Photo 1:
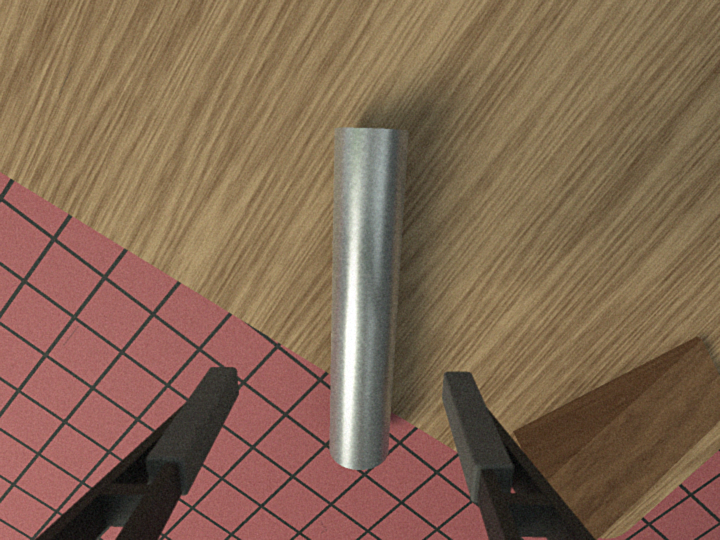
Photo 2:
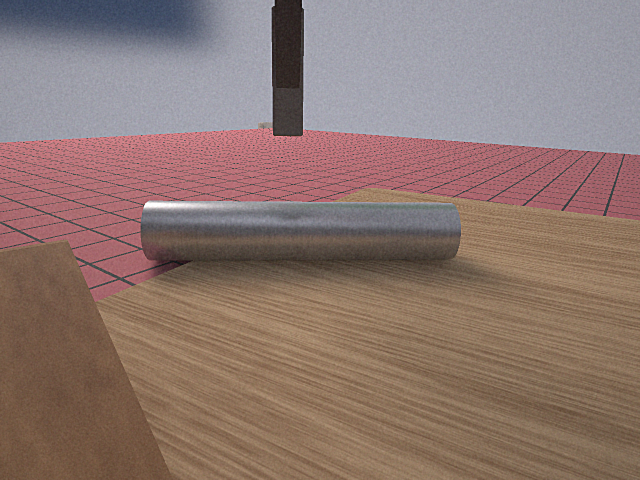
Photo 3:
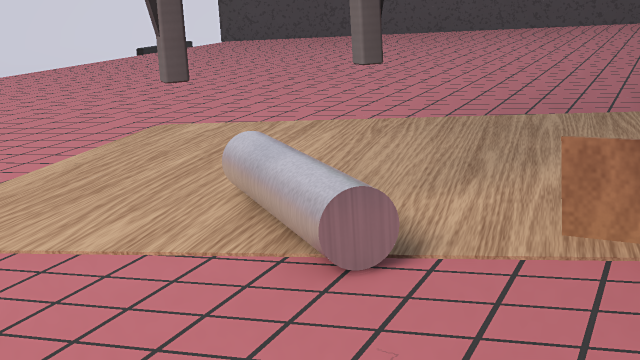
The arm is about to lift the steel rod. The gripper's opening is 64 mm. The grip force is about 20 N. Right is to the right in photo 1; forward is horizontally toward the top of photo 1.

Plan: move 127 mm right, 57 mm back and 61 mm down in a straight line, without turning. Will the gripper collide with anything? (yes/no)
yes
